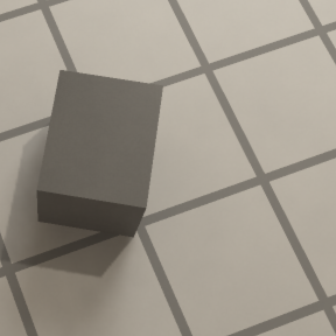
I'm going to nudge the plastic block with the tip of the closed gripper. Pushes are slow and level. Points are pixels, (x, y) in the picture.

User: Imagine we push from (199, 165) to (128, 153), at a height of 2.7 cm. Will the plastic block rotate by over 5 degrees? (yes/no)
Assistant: no
